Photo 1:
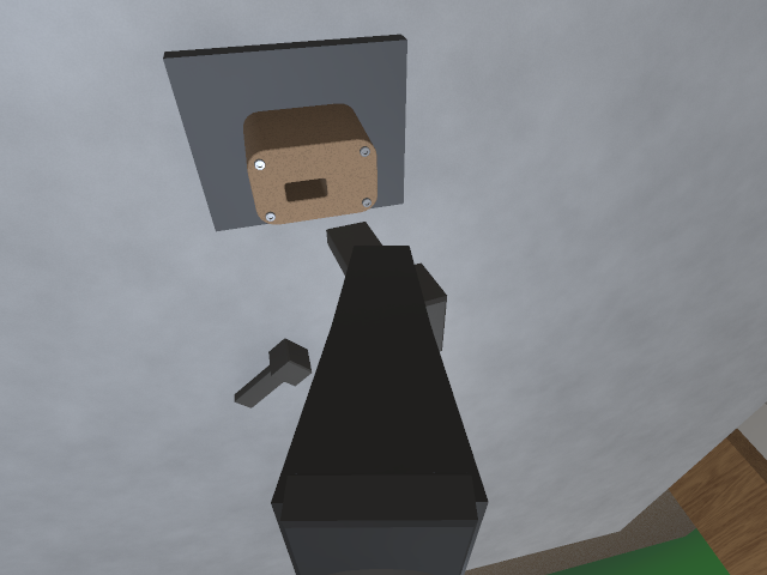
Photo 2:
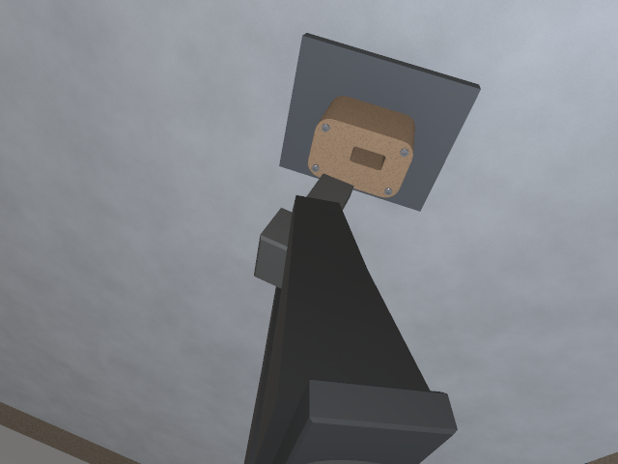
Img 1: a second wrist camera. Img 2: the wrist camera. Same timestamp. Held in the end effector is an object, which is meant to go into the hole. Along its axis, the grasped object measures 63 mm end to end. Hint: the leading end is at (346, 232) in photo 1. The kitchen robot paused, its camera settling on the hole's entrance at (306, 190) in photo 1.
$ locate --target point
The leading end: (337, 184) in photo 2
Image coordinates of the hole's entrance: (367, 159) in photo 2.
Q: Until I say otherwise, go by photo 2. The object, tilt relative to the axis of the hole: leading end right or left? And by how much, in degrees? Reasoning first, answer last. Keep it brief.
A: Leading end at (337, 184)
50 mm back along its center line: (296, 248)
If it were straight, that would be at (312, 248)
The difference has a component of 14.9 px left
At about 2.61 px/mm, that's 14.9 / 2.61 = 5.7 mm
Its back end leans asin(5.7 / 50) = 7° that way, so its leading end points right
Final answer: Right, 7°
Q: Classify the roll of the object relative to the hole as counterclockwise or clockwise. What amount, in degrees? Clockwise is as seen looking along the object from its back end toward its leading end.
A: Clockwise, 1°
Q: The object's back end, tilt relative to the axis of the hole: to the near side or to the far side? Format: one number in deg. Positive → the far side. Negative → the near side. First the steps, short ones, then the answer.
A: Leading end at (337, 184)
50 mm back along its center line: (296, 248)
If it were straight, that would be at (312, 248)
The difference has a component of 6.4 px to the far side
At about 1.97 px/mm, that's 6.4 / 1.97 = 3.2 mm
Its back end leans asin(3.2 / 50) = 4° that way, so its leading end points to the near side
Final answer: +4
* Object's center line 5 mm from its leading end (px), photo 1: (350, 238)
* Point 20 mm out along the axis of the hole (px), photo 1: (313, 214)
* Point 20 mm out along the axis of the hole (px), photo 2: (362, 175)
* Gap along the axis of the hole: 35.9 mm
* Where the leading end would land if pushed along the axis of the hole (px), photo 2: (349, 153)
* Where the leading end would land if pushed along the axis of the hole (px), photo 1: (330, 186)
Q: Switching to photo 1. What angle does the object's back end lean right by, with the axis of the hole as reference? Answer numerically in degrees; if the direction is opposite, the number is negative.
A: +7
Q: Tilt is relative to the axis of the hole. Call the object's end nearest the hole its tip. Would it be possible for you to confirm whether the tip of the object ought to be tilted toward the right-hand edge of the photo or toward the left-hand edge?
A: It ought to be tilted toward the right-hand edge.
